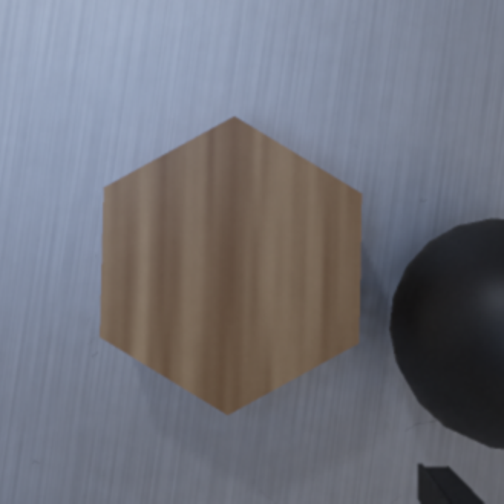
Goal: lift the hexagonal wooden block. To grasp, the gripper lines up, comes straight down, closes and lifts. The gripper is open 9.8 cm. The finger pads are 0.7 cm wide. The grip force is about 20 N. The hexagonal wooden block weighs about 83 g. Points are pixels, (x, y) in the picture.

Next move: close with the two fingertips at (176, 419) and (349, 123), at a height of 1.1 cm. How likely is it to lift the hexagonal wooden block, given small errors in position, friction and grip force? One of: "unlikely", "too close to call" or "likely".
likely
